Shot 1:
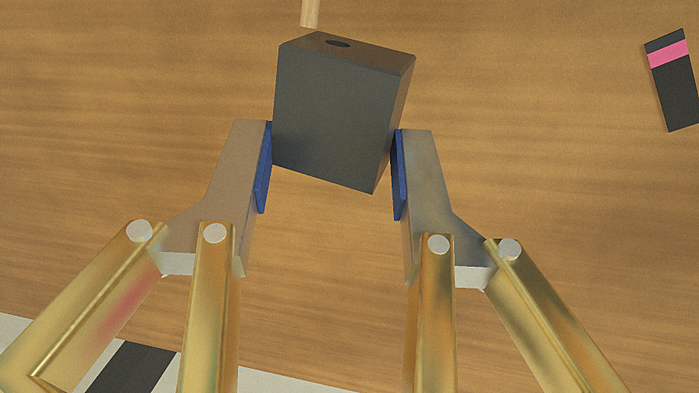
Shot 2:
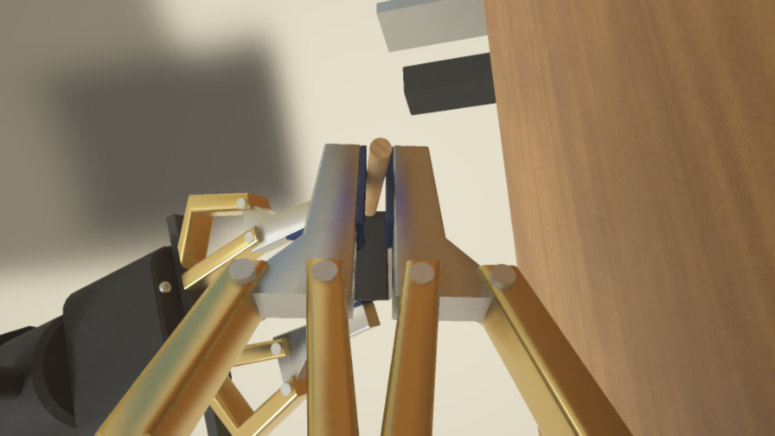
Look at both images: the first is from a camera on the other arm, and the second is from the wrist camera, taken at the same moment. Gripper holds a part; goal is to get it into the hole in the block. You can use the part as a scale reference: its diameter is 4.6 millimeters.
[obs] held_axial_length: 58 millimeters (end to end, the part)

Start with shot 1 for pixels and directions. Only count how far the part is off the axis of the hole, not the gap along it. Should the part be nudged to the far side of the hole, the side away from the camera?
No
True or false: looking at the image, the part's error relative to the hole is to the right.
False
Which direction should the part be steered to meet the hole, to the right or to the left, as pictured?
It should be steered to the right.
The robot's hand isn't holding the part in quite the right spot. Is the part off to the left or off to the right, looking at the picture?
It's off to the left.
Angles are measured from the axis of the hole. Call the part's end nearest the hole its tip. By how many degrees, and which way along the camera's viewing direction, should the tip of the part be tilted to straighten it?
8° away from the camera
